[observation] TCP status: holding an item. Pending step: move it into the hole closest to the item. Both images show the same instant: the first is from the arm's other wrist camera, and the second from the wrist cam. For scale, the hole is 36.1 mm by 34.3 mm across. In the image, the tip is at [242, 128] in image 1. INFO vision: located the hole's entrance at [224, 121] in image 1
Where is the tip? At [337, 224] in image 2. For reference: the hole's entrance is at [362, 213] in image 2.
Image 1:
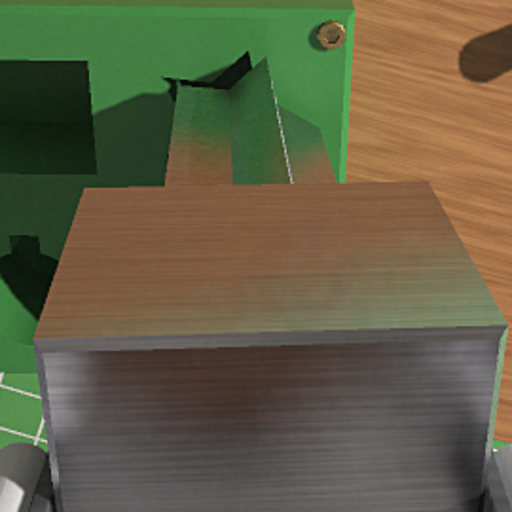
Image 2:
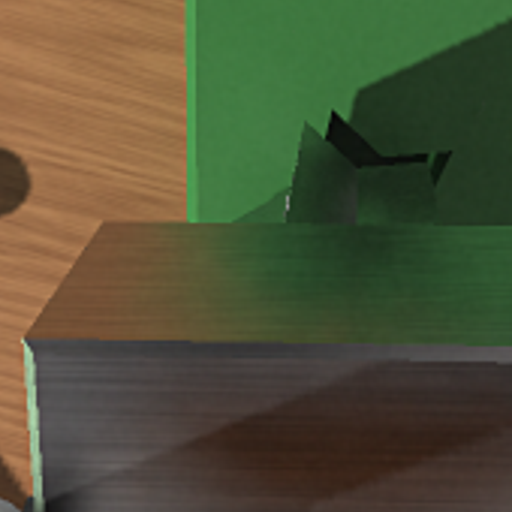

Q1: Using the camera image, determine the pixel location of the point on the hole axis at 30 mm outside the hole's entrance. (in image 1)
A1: [218, 168]
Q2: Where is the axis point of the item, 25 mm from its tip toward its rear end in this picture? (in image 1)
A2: [245, 165]
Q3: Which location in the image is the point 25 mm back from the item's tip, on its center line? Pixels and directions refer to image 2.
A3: [335, 263]
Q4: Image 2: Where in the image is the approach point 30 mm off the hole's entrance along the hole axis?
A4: [373, 252]
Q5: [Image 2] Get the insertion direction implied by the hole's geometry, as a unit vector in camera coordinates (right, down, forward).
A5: [0.00, -0.33, 0.94]
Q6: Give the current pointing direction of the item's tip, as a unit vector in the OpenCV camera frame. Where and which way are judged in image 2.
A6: [0.05, -0.36, 0.93]
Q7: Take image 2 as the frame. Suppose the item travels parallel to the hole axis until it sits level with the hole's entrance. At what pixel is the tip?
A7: [336, 216]
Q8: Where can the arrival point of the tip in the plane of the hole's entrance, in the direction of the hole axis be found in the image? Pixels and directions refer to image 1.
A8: [243, 119]
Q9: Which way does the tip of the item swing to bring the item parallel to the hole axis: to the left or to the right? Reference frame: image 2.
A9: Left
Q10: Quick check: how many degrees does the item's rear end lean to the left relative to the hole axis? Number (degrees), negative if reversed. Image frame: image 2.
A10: 3
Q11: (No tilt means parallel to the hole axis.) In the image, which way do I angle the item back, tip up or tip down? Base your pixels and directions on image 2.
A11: Tip down
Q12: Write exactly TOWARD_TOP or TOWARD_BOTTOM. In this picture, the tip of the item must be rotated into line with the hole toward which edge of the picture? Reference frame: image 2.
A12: TOWARD_BOTTOM
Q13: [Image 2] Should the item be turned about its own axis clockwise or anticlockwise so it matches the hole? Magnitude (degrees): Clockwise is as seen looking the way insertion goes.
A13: 1° clockwise
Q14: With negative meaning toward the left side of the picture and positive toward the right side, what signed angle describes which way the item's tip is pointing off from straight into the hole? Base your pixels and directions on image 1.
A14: -3°
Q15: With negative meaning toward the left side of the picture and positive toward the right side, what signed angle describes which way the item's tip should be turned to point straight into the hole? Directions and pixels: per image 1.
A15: +3°
